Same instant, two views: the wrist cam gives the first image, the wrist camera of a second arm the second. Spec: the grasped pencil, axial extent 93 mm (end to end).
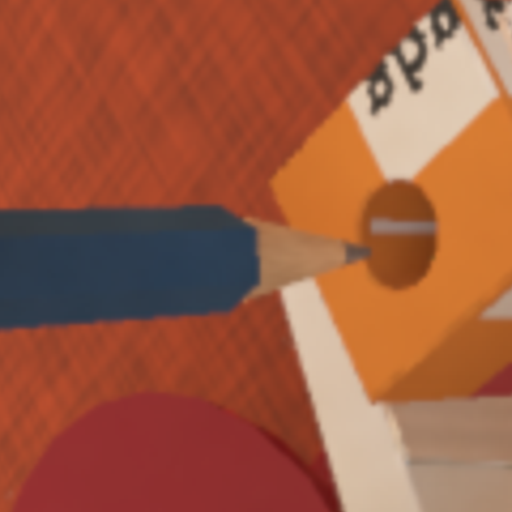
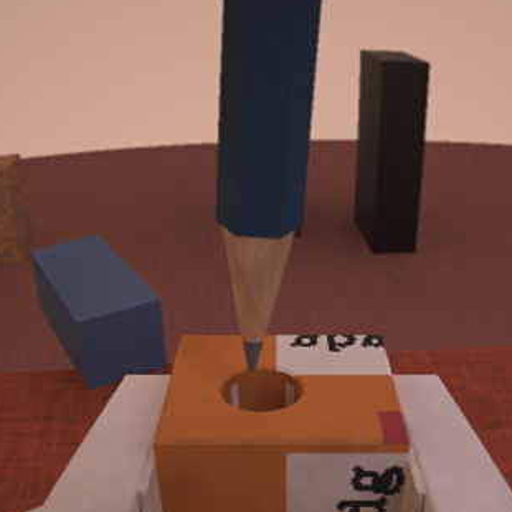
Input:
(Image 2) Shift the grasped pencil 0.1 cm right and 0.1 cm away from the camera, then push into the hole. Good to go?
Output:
Not yet. Swing the grasped pencil's rear end 4 deg left and 5 deg away from the camera, pivoting on its leading end. Then make that move, and guide it straight in.
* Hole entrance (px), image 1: (395, 234)
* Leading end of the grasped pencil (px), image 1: (368, 252)
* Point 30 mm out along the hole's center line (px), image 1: (49, 230)
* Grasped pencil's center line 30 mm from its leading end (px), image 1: (46, 267)
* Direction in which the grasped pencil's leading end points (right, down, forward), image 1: [0.69, -0.09, 0.72]
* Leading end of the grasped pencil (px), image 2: (251, 369)
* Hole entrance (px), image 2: (261, 387)
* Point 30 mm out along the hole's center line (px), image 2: (257, 58)
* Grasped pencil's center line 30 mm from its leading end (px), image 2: (270, 31)
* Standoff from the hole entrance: 0.2 cm
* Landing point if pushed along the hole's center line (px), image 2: (252, 392)
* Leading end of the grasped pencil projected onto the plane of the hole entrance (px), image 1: (392, 252)
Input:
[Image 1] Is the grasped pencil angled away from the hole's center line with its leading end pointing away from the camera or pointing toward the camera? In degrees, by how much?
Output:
Away, 6 deg
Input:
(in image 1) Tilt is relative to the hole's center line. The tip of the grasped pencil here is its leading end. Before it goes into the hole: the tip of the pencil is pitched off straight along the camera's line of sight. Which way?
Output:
Away from the lens
